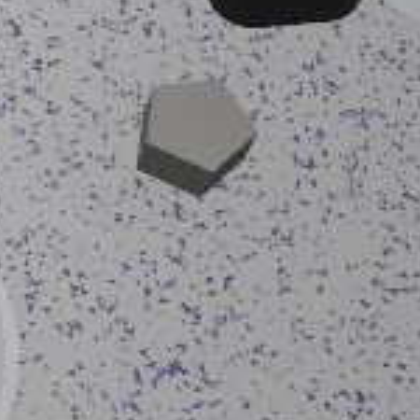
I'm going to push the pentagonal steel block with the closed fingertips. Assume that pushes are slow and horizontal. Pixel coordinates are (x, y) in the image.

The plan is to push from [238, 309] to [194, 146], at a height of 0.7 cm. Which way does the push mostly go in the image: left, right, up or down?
up

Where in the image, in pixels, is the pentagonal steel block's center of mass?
[192, 135]

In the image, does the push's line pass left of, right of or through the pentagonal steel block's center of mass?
Through it

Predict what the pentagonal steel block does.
It slides along with almost no turn.
